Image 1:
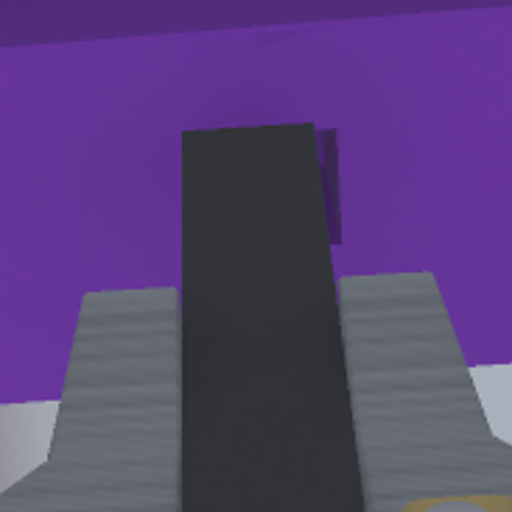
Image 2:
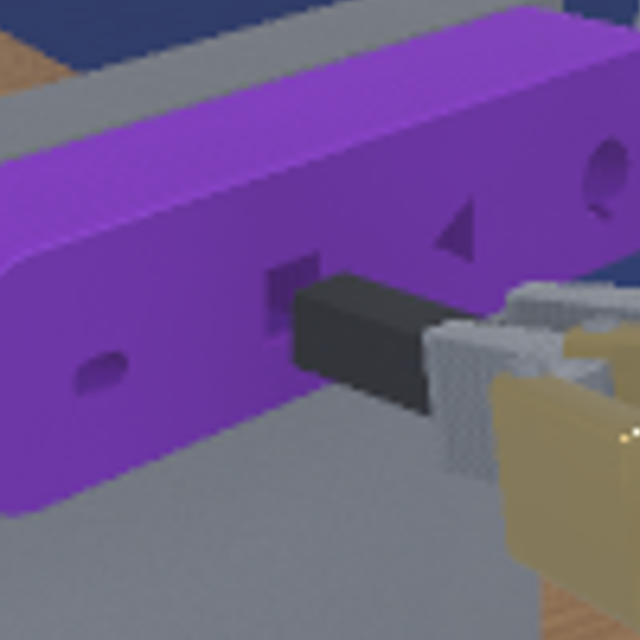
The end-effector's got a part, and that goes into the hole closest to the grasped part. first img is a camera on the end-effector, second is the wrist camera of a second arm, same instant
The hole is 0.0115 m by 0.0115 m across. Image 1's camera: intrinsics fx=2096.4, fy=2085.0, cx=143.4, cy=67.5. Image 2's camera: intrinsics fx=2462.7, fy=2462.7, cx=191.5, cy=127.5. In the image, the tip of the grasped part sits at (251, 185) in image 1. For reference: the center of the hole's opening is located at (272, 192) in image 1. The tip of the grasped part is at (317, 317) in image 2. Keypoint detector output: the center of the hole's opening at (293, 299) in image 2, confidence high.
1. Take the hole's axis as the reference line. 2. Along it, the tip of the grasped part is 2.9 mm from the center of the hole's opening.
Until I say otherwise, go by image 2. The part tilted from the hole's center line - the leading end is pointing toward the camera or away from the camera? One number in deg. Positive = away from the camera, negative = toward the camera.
-3
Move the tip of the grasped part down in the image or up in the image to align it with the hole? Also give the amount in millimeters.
1.3 mm up
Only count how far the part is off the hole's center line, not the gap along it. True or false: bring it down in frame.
False
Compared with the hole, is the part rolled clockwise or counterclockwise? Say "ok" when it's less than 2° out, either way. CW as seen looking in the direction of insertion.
ok
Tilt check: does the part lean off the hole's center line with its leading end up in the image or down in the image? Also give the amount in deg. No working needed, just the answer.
0°
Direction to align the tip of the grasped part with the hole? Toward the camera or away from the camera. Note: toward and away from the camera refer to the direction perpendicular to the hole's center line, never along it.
Toward
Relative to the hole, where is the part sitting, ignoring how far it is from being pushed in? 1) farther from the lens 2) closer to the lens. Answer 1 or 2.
1
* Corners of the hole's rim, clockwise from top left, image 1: (201, 139), (337, 128), (342, 244), (210, 255)
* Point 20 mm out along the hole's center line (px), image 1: (294, 318)
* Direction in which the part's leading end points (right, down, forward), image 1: [0.02, -0.41, 0.91]
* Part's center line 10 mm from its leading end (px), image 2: (374, 337)
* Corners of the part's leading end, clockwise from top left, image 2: (292, 292), (344, 270), (341, 342), (291, 365)
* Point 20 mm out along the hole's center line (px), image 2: (403, 337)
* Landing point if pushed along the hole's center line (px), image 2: (302, 312)
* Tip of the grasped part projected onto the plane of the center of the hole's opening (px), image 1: (248, 168)
